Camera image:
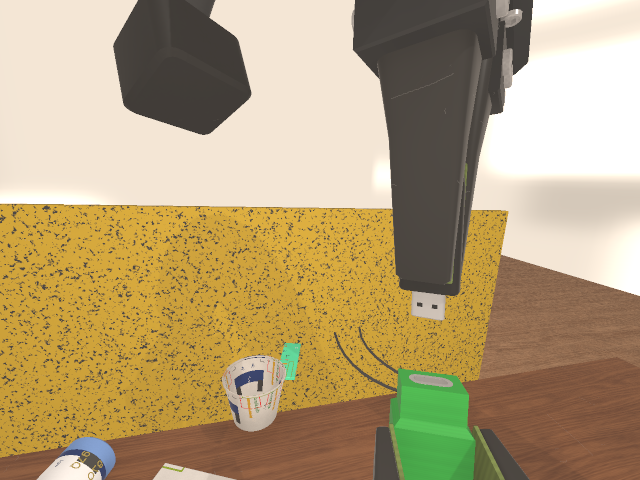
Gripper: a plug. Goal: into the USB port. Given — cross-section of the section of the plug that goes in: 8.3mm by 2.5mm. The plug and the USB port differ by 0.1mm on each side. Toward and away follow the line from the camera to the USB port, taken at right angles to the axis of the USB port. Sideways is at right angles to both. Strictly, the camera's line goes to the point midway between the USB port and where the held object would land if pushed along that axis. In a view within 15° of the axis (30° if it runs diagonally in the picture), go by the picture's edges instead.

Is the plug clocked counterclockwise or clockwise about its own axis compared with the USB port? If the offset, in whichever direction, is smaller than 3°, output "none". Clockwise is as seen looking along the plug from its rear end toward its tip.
clockwise

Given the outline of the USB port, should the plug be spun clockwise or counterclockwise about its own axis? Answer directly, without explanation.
counterclockwise

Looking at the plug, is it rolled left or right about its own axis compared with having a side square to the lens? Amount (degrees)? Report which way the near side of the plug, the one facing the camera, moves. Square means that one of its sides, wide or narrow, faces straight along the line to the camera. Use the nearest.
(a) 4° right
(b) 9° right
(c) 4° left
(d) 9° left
d

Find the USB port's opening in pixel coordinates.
(430, 380)

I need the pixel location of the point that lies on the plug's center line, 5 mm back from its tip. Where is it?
(428, 298)

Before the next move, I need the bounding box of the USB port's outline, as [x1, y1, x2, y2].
[413, 376, 448, 384]

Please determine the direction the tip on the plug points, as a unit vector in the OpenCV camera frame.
[-0.04, 1.00, 0.02]

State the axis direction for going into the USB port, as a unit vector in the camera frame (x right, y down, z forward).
[-0.05, 1.00, 0.02]

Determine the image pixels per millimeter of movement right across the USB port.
4.2

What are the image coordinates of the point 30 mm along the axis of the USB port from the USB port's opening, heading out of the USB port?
(437, 266)

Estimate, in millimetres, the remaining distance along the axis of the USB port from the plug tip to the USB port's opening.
16.3 mm

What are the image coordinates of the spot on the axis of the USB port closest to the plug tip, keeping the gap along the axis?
(434, 318)
